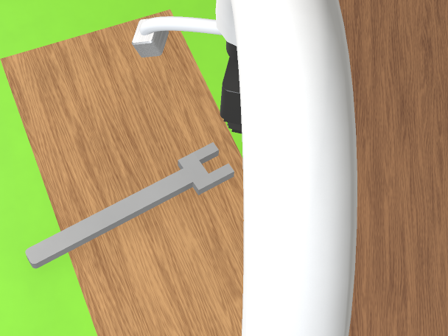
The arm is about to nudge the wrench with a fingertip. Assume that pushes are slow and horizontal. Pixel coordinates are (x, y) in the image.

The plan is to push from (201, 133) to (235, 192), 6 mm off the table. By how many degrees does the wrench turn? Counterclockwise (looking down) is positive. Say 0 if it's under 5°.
-27
